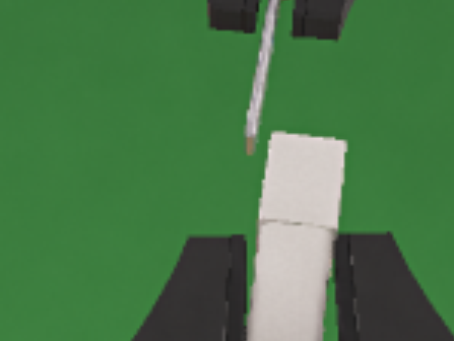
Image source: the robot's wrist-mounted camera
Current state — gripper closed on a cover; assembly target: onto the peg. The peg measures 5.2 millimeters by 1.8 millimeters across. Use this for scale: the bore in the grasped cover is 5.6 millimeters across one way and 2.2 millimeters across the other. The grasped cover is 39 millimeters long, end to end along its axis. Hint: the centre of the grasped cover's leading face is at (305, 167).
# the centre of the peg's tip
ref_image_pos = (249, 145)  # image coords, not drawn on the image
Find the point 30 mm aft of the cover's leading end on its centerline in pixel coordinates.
(284, 330)

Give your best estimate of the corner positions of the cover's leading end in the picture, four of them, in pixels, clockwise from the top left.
(271, 130), (346, 139), (336, 201), (266, 192)

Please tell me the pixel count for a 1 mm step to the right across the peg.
6.5

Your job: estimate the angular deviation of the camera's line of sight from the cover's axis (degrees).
49 degrees

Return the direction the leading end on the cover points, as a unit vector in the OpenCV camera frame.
[0.11, -0.79, 0.61]

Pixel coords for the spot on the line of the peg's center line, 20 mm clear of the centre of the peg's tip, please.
(230, 251)

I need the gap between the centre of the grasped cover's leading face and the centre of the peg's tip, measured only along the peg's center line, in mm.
2.4 mm

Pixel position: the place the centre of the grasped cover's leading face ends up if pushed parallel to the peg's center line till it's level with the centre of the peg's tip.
(306, 155)

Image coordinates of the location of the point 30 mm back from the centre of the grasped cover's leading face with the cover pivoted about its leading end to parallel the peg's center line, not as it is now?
(282, 334)

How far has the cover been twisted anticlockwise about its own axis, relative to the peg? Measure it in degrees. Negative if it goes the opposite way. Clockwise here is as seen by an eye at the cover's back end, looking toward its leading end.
-1

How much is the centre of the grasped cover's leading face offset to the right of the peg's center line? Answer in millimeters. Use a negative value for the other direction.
9.0

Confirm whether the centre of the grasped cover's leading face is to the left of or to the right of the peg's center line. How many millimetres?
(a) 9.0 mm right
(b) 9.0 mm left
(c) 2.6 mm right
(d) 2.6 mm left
a

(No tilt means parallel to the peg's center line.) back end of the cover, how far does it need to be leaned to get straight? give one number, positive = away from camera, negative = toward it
+2°

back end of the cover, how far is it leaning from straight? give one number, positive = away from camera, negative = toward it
-2°

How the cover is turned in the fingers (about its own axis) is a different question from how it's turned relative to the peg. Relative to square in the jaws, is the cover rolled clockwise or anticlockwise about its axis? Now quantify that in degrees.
Clockwise, 5 degrees

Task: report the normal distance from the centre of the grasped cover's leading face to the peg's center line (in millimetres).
9.0 mm
